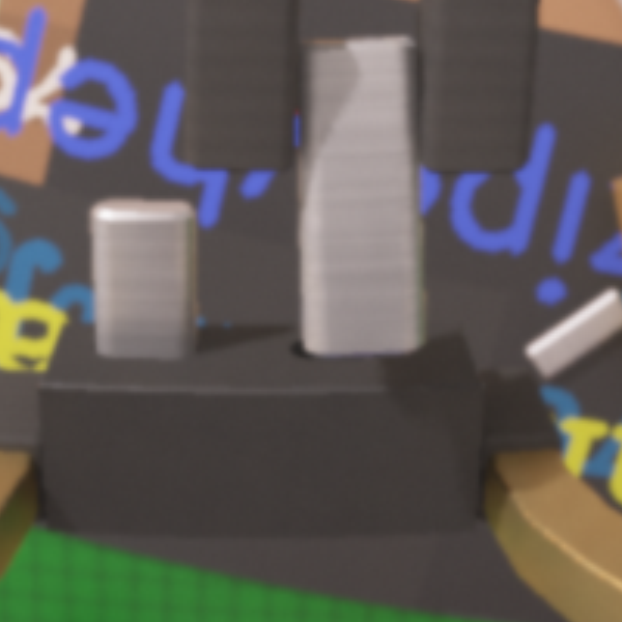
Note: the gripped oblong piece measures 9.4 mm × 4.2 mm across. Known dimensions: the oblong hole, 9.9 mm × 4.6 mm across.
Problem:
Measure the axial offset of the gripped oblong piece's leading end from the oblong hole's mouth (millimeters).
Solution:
8 mm
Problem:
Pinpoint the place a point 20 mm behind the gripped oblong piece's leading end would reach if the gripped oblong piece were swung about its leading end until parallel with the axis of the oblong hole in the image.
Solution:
[369, 108]
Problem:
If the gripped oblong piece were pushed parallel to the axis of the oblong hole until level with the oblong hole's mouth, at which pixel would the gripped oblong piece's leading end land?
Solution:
[362, 439]
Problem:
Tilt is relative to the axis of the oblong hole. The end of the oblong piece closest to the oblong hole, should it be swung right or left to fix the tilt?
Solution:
It should be swung left.
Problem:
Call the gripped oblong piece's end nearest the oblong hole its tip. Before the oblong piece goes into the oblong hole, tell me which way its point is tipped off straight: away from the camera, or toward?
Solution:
Toward
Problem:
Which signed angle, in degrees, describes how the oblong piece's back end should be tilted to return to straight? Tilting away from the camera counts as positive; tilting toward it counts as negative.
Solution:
-7.3°
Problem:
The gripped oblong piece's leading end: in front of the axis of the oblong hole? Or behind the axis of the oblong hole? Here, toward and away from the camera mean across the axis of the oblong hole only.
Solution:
in front
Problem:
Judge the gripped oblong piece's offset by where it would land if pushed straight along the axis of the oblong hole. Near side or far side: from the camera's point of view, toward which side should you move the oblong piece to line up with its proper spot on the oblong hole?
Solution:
Far side
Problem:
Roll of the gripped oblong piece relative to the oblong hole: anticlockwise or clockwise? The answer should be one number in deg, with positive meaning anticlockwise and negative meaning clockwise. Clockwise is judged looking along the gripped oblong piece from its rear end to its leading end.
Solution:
-1.3
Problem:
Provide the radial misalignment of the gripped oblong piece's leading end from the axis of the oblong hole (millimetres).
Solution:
18 mm
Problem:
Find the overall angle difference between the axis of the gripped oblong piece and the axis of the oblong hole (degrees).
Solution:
7.8°
